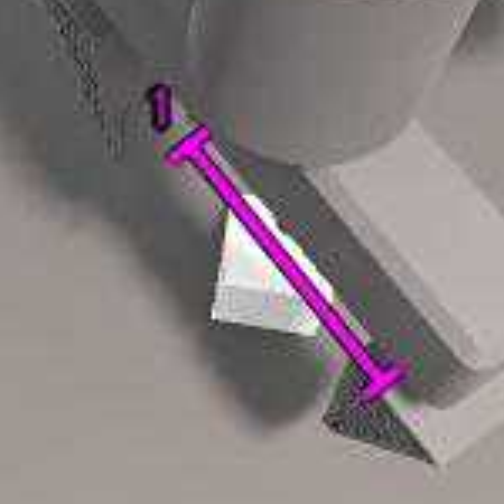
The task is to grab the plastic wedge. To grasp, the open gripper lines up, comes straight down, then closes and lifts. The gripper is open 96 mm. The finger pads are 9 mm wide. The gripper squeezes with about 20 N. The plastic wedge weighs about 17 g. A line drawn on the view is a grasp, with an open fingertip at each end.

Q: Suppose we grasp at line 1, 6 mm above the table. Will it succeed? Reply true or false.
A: false
